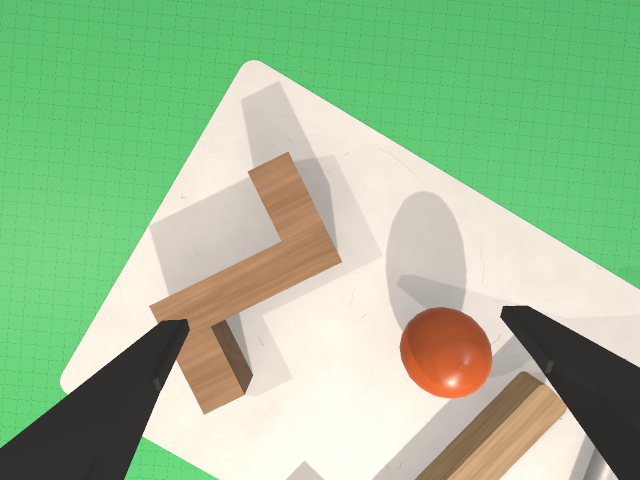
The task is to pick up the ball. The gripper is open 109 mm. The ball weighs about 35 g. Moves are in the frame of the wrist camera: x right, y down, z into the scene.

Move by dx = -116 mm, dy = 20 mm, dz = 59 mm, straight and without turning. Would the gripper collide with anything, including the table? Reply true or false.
false

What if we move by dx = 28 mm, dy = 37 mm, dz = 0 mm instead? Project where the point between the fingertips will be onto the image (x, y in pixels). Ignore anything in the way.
(426, 422)
